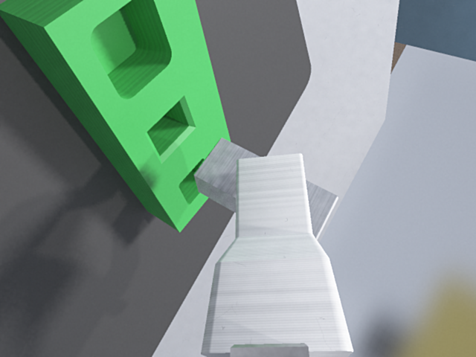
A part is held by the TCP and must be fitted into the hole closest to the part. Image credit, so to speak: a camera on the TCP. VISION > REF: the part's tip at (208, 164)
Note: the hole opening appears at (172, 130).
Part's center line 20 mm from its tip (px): (255, 189)
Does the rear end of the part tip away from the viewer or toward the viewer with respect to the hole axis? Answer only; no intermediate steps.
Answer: Away
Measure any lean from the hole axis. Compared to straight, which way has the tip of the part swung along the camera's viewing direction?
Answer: Toward the camera
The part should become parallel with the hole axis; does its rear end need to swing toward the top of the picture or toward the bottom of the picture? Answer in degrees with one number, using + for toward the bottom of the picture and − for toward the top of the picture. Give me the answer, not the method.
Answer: -1
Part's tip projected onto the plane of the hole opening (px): (163, 141)
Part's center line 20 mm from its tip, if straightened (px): (252, 187)
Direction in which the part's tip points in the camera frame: [-0.86, -0.46, 0.24]
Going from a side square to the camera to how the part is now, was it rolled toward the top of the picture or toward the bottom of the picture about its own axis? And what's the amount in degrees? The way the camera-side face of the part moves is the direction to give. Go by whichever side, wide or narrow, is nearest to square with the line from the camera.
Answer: 23 degrees up
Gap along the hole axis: 24.0 mm
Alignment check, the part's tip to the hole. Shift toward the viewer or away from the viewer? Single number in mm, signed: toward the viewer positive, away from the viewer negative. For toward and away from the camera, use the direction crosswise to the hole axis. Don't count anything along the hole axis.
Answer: -2.4
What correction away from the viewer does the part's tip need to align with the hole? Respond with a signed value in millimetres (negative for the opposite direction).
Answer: 2.4
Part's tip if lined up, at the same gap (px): (218, 152)
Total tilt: 12 degrees
